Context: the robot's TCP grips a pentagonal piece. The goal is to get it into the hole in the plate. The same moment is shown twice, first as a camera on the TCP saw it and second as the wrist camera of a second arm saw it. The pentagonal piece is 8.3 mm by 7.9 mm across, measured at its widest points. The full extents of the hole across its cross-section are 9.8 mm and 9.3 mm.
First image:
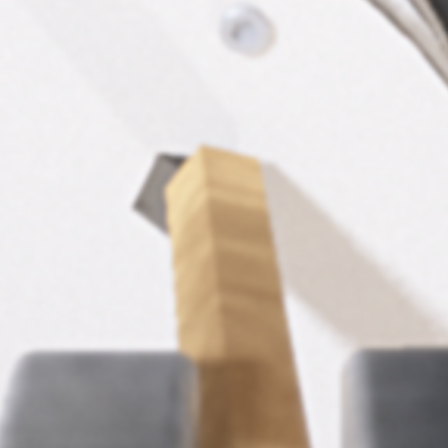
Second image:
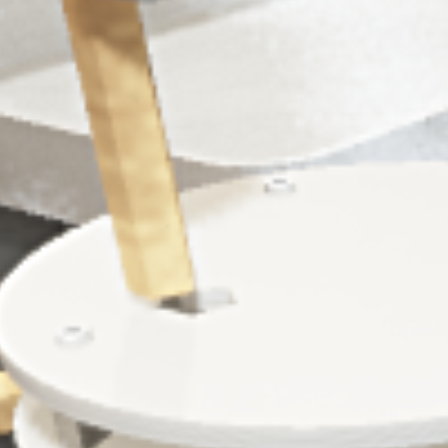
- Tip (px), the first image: [217, 184]
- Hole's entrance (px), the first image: [187, 197]
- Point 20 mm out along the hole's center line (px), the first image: [184, 326]
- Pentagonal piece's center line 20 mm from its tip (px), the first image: [234, 315]
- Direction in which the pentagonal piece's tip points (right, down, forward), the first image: [-0.09, -0.39, 0.92]
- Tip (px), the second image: [164, 288]
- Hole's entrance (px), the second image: [198, 300]
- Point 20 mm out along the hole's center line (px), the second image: [170, 139]
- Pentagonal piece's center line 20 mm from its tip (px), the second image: [129, 124]
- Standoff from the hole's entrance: 2 mm
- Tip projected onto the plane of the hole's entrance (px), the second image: [167, 303]
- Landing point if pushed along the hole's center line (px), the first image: [217, 173]
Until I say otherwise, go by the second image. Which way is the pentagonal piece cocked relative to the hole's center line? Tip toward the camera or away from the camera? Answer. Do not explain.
Toward
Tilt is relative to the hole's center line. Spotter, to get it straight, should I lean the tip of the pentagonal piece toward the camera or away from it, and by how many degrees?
Away from the camera, 3°
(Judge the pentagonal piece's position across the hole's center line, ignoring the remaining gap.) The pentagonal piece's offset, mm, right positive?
-4 mm
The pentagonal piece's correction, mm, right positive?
4 mm
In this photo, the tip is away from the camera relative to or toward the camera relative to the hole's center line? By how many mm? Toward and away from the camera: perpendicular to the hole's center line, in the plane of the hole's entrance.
0 mm
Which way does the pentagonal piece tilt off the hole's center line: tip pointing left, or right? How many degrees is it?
2 deg right
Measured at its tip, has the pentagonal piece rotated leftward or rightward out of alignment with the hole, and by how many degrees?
Rightward, 2°
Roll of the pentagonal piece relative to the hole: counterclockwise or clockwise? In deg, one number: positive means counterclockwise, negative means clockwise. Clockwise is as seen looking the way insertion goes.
-11
